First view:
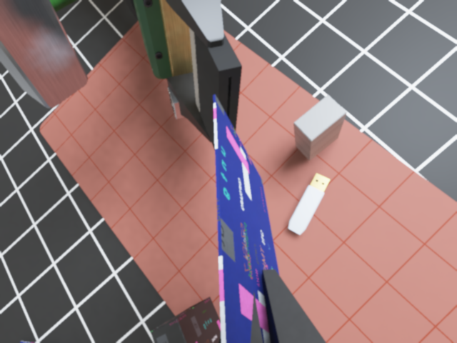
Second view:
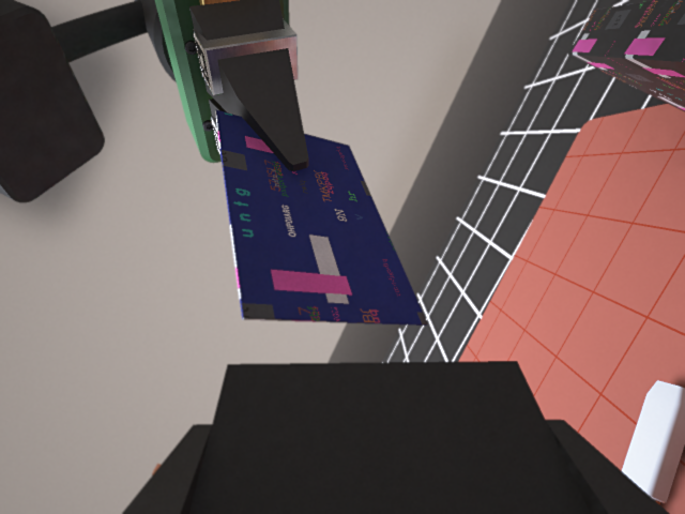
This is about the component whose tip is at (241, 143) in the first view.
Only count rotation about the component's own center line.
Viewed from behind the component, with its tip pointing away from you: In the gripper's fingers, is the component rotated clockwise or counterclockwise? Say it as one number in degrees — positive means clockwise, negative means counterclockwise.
-23

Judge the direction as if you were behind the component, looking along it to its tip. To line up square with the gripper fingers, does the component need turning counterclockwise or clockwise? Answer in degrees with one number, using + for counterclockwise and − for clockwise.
-23
